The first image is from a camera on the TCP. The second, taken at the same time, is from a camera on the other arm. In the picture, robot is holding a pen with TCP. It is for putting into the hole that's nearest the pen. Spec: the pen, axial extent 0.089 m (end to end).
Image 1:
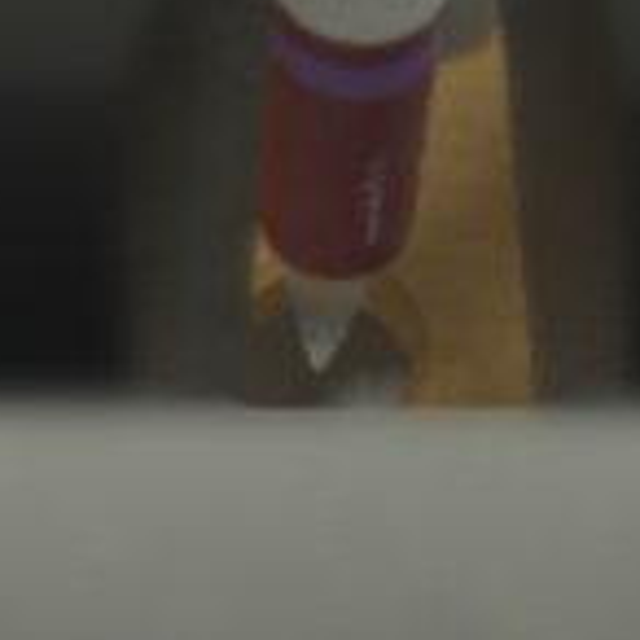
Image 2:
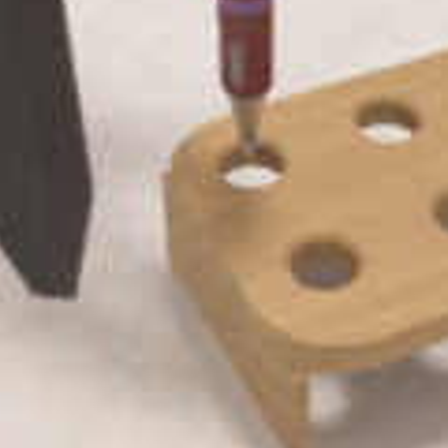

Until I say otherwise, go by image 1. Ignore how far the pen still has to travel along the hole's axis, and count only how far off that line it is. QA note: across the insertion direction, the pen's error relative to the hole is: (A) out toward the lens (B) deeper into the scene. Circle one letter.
A
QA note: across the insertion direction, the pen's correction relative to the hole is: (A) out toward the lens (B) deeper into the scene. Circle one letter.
B
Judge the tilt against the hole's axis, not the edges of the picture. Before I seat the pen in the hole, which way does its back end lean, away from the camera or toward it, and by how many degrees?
Away from the camera, by 6 degrees.
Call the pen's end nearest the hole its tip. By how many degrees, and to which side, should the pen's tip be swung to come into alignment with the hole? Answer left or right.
5 degrees, right
